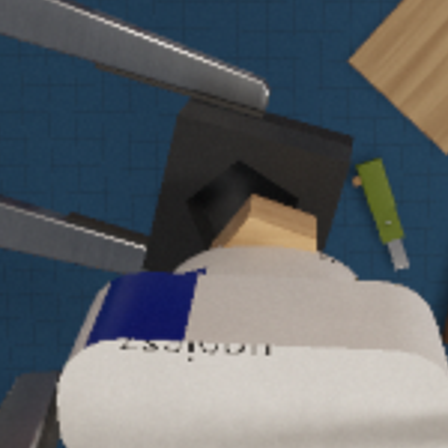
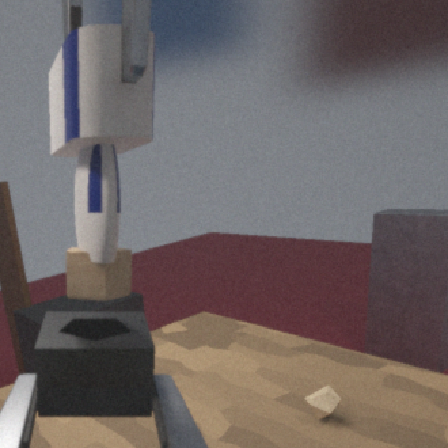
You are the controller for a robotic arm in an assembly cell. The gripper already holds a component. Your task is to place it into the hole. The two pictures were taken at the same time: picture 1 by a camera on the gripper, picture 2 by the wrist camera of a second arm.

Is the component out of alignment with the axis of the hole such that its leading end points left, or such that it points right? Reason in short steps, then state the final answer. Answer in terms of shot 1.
Leading end at (268, 244)
50 mm back along its center line: (261, 349)
If it were straight, that would be at (236, 345)
The difference has a component of 24.9 px right
At about 6.07 px/mm, that's 24.9 / 6.07 = 4.1 mm
Its tail end leans asin(4.1 / 50) = 5° that way, so its leading end points left
So: left
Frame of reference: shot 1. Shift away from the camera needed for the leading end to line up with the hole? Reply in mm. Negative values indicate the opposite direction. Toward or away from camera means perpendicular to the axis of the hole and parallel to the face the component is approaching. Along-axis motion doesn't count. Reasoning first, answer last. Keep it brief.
Shot 1: leading end at (268, 244), hole at (242, 217)
Shot 2: leading end at (97, 294), hole at (95, 327)
Let g be the gap along the axis, d the offset away from shot 1's camera, and s the offset to the right in shot 1
s ≈ 7.0 mm
In shot 1 it looks 3.1 mm out along the axis: 0.33 g + 0.94 d - 0.04 s = 3.1
In shot 2 it looks 11.3 mm out along the axis: 0.95 g - 0.02 d + 0.32 s = 11.3
Solving: g = 9.5 mm, d = 0.2 mm
So: -0.2
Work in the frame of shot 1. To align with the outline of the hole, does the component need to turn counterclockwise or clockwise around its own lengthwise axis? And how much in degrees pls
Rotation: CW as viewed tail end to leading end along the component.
clockwise, 13 deg
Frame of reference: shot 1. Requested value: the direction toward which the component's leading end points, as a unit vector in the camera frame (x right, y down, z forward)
[0.02, -0.39, 0.92]
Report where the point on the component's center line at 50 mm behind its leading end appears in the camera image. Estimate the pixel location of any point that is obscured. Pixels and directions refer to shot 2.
(96, 139)
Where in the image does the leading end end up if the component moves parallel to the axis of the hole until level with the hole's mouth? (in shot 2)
(96, 321)
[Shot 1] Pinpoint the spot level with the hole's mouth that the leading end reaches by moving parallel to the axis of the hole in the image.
(272, 229)
